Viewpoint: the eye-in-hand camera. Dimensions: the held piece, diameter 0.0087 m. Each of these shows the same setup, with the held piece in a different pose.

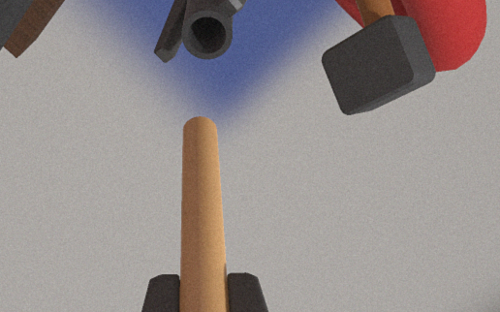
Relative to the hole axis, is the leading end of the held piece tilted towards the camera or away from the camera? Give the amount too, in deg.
0°
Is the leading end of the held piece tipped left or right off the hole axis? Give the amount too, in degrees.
4° left
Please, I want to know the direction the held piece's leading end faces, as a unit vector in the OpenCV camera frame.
[0.00, -0.66, 0.75]

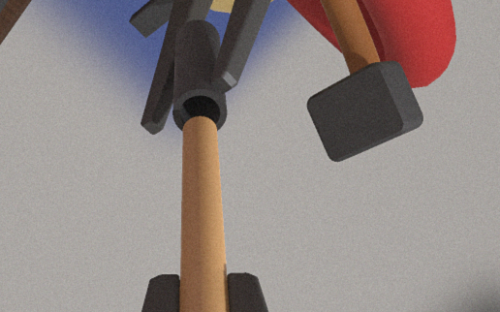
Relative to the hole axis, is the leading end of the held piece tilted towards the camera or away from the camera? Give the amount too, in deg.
0°
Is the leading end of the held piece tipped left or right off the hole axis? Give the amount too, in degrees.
0°
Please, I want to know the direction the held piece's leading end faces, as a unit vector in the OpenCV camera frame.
[0.00, -0.66, 0.75]

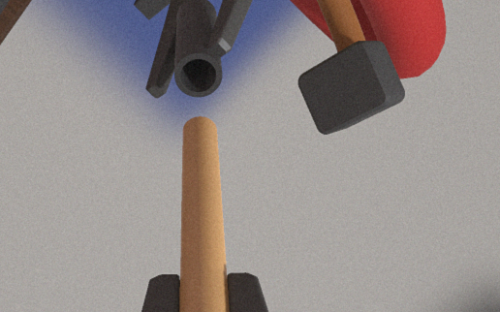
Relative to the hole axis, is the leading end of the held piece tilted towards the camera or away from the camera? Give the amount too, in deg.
0°
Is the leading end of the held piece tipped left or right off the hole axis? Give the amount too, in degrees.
0°
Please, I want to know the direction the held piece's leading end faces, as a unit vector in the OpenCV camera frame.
[0.00, -0.66, 0.75]

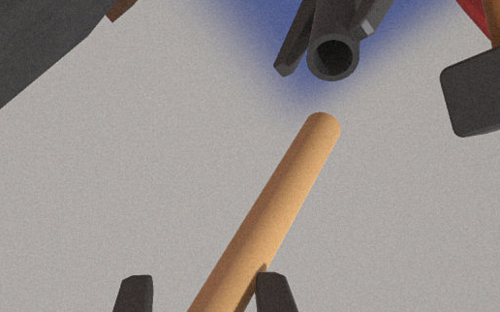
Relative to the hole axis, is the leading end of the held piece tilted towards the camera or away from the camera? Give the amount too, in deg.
2° towards
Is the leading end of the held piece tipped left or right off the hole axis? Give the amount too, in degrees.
14° right
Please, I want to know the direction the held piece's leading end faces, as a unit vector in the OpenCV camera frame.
[0.47, -0.65, 0.60]

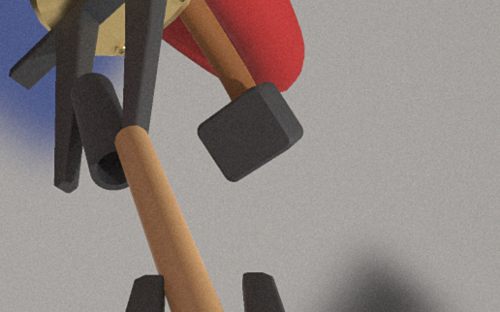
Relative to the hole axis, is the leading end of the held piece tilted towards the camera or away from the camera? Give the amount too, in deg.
0°
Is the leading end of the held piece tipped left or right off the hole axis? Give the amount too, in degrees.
0°
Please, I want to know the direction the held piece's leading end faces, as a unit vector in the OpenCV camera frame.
[-0.27, -0.61, 0.74]

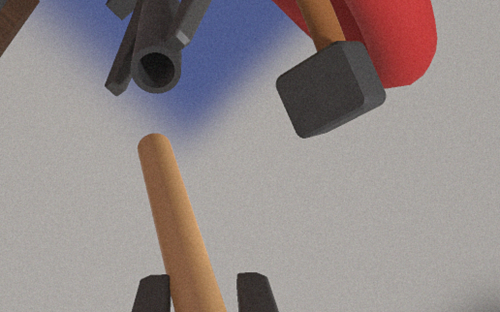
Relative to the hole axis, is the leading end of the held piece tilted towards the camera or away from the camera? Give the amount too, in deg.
5° away
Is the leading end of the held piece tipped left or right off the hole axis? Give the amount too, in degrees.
10° left
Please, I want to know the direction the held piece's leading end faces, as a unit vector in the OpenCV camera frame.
[-0.18, -0.58, 0.79]

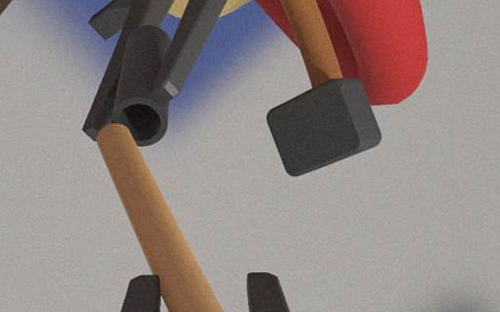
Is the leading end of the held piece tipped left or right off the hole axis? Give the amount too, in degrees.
19° left
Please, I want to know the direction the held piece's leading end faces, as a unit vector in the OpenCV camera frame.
[-0.34, -0.62, 0.71]
